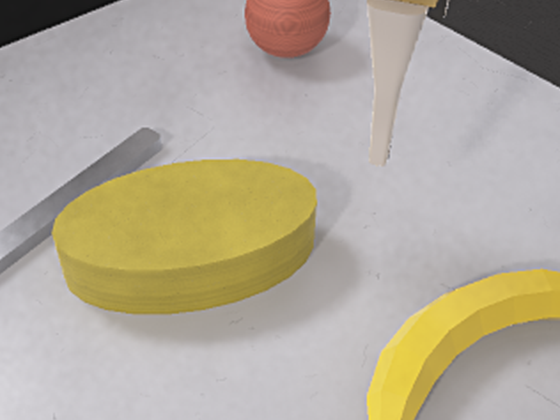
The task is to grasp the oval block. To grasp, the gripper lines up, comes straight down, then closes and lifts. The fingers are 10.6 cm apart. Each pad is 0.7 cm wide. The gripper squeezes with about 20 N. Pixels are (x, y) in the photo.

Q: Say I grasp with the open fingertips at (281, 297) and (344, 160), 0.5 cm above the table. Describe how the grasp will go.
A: A finger catches its edge, and pushes it aside.
